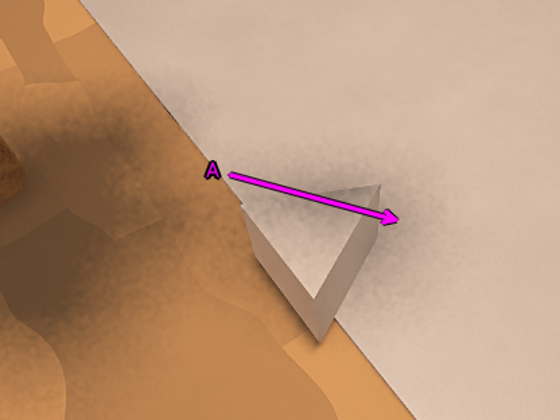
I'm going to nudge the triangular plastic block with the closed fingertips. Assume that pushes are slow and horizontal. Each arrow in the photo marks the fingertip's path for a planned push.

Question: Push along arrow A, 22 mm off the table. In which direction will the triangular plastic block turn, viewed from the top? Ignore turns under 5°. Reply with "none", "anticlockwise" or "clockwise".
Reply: clockwise
